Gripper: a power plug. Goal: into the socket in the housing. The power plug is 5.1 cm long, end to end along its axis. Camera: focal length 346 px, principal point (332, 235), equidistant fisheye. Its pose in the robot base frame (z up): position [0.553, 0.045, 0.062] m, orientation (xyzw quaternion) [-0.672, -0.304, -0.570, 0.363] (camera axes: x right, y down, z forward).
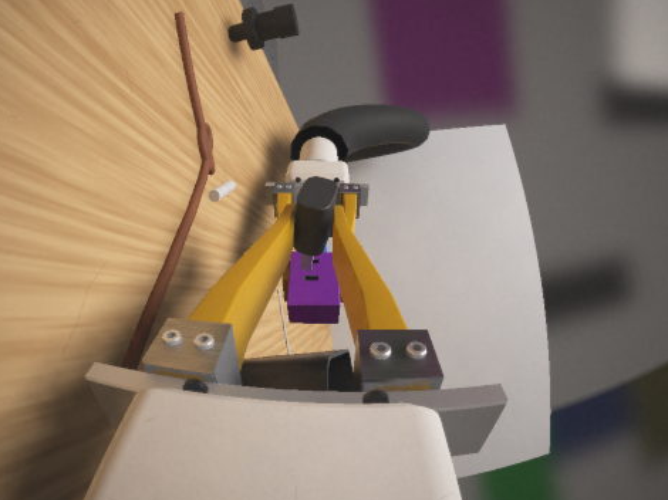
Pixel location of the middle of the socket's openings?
(311, 269)
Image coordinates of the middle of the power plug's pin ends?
(309, 261)
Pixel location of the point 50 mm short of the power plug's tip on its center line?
(317, 192)
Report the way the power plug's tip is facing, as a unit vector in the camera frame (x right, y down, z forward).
[-0.13, 0.69, 0.71]
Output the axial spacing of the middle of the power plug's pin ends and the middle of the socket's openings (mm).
9 mm
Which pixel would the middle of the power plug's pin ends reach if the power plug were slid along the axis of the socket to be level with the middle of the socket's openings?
(309, 270)
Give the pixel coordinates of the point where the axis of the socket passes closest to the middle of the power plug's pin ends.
(311, 259)
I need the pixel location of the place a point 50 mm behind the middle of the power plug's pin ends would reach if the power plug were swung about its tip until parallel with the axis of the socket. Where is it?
(307, 191)
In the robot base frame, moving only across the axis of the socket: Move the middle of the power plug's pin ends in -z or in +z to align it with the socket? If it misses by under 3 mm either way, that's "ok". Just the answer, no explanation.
ok
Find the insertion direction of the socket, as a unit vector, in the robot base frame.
[0.96, 0.21, -0.19]
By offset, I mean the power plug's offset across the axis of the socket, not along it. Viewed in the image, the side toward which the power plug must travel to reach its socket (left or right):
Right
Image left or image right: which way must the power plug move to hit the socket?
Image right
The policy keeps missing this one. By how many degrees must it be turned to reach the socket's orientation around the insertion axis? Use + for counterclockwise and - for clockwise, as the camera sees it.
16°
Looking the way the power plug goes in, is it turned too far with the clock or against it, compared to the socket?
With it
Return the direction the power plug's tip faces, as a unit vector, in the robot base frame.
[0.93, 0.22, -0.29]
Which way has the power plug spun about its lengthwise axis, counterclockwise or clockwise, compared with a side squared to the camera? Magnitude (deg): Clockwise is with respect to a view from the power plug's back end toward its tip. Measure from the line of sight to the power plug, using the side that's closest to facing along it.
Clockwise, 12°
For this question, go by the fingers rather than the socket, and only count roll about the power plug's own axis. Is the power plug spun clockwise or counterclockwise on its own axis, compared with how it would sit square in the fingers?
Clockwise
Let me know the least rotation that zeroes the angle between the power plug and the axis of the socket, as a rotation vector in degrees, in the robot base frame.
[1, -5, -1]
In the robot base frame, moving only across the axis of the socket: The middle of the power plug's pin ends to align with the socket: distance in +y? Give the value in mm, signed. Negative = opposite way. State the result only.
1
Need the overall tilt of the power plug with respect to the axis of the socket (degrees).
5°
